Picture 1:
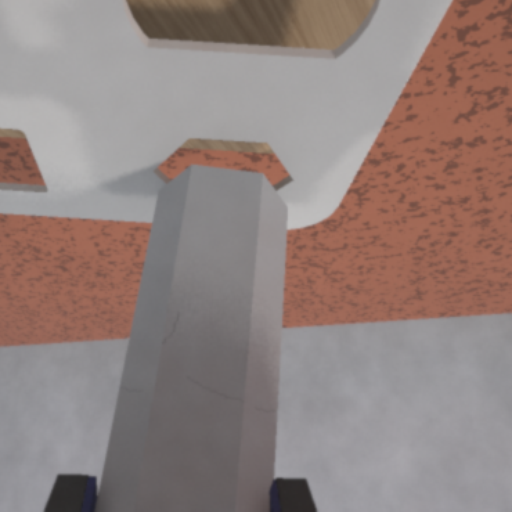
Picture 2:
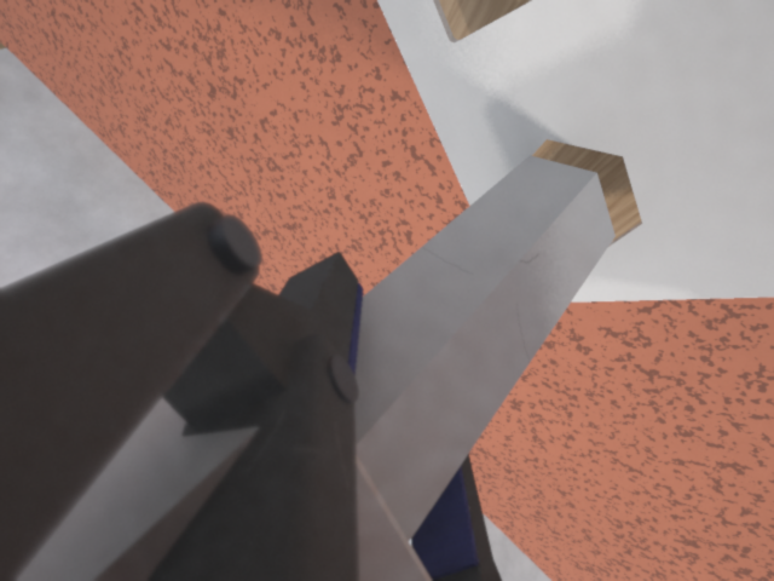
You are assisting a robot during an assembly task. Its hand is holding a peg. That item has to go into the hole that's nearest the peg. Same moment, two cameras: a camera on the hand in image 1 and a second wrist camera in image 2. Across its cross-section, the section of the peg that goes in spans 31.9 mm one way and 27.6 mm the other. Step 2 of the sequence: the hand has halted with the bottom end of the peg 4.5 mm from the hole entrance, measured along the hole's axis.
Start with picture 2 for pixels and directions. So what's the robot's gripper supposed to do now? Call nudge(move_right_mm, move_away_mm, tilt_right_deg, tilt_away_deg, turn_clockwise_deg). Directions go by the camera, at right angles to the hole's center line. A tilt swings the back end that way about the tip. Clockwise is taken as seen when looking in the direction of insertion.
nudge(2.1, -2.9, 3, 3, 0)
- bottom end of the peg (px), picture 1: [223, 199]
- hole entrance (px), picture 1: [223, 175]
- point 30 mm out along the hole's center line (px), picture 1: [219, 295]
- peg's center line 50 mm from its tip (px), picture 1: [195, 419]
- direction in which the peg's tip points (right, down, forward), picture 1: [0.14, -0.85, 0.52]
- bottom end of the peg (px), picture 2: [549, 215]
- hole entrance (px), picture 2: [569, 203]
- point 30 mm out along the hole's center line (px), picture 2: [520, 272]
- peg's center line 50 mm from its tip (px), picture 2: [443, 332]
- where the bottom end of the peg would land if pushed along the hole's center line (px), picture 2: [556, 206]
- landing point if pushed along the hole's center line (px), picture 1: [223, 183]
